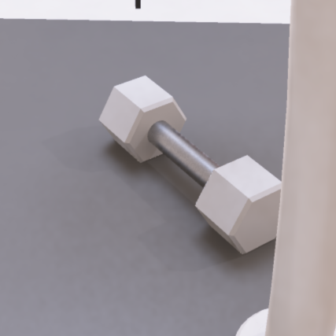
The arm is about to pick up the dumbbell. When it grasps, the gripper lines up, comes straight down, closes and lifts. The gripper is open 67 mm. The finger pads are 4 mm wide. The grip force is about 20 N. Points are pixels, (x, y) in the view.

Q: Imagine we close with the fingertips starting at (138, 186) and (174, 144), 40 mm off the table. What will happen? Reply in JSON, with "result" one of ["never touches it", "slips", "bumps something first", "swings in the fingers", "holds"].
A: {"result": "bumps something first"}
